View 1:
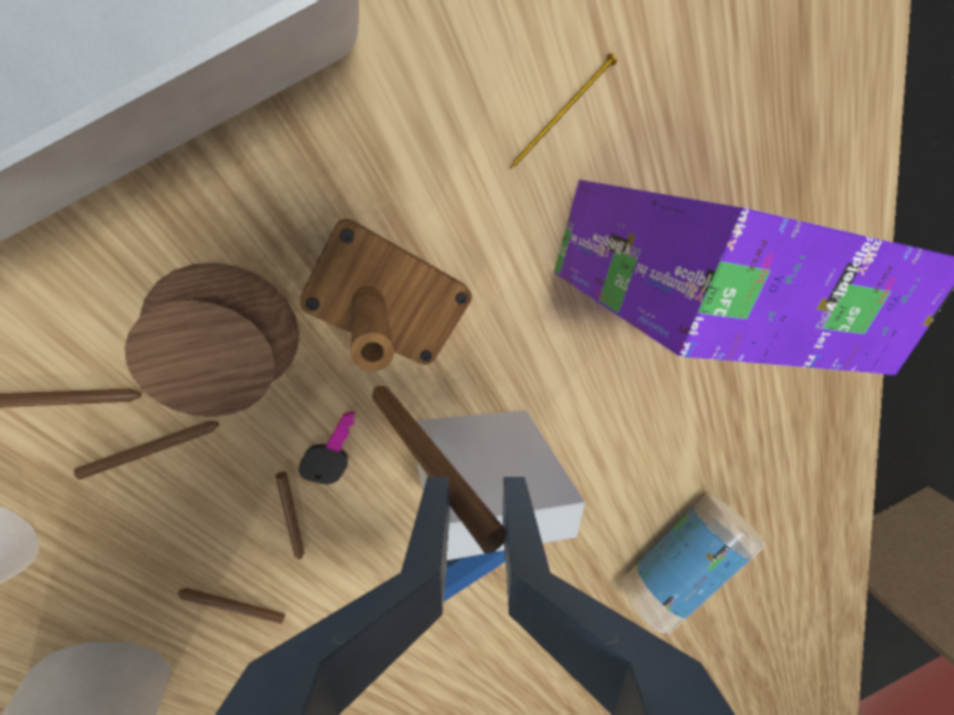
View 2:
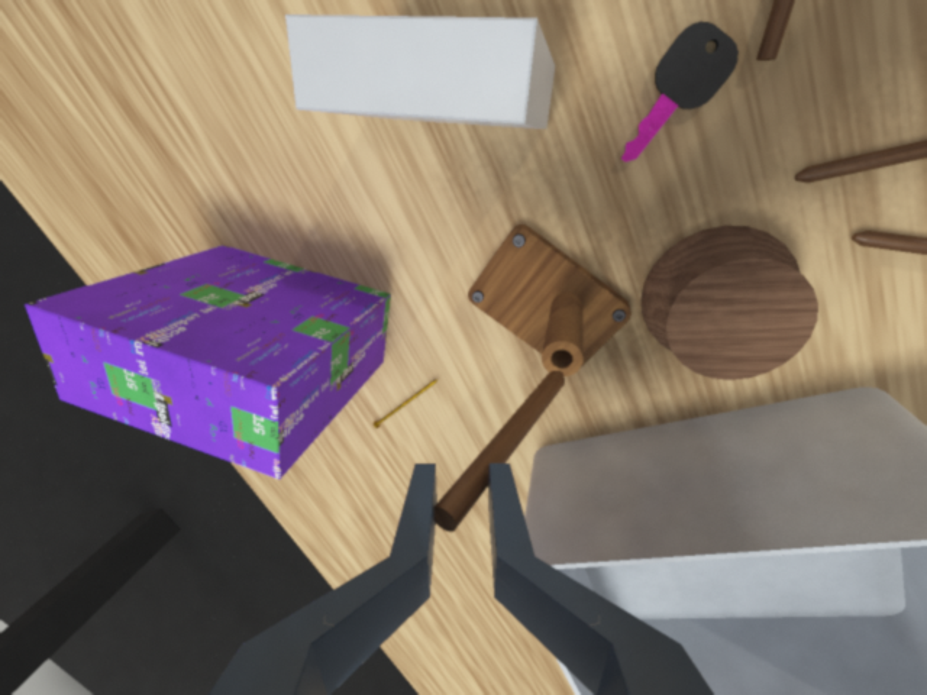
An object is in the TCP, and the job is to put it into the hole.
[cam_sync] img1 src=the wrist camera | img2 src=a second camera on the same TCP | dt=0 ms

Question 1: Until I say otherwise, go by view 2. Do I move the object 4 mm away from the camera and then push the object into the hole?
No. Tilt the object's tail end 17° right, pivoting on its tip. Then make that move, and guide it straight in.
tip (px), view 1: (377, 389)
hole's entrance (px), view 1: (372, 352)
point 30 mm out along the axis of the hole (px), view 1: (376, 398)
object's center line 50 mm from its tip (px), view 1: (456, 490)
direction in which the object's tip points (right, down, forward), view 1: [-0.52, -0.40, 0.75]
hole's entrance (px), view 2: (561, 359)
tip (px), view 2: (559, 374)
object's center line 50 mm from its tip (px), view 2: (482, 471)
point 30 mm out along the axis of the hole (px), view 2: (557, 406)
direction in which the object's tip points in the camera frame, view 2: [0.52, -0.39, 0.76]
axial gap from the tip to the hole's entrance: 18 mm
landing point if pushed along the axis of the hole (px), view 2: (562, 349)
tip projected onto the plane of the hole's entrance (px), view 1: (374, 363)
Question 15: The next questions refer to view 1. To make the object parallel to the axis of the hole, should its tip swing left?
no
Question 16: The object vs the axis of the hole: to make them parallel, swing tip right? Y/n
yes
